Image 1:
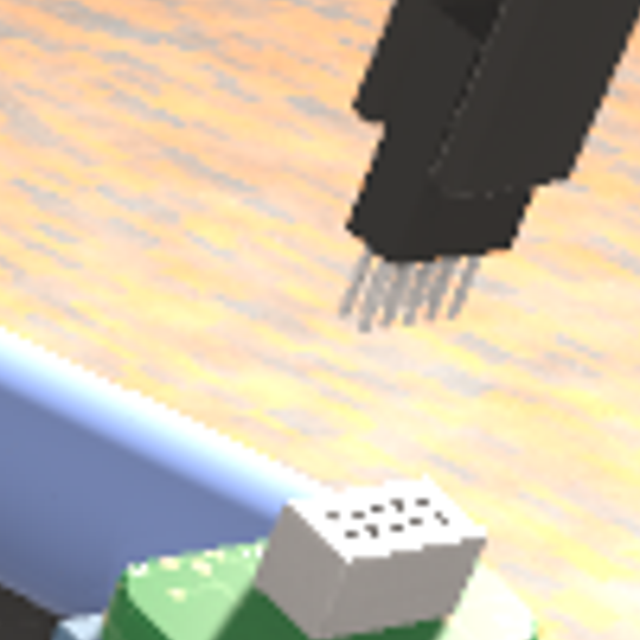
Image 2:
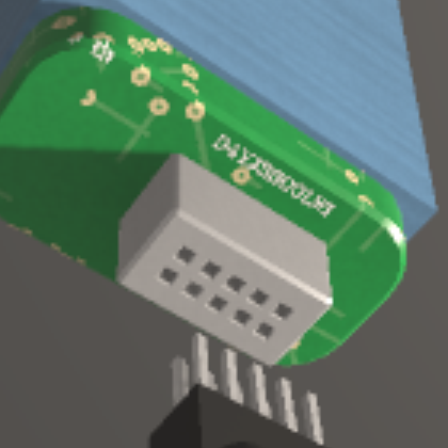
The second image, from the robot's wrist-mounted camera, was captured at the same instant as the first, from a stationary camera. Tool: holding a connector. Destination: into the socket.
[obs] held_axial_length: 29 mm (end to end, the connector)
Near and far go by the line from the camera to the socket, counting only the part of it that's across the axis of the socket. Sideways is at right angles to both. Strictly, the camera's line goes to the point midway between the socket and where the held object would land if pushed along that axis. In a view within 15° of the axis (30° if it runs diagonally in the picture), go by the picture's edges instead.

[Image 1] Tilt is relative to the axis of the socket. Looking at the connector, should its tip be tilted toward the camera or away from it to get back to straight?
away
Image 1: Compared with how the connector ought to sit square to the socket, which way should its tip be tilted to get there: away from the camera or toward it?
Away from the camera
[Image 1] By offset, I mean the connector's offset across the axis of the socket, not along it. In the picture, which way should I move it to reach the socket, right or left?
right
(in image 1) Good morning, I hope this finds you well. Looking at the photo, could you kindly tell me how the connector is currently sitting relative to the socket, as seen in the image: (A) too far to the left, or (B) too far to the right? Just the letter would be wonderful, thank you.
A
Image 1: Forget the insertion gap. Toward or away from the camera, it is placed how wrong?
Too far away from the camera
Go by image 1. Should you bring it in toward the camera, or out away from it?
In toward the camera
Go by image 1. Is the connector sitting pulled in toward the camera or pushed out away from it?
Pushed out away from the camera, 1.3 mm.
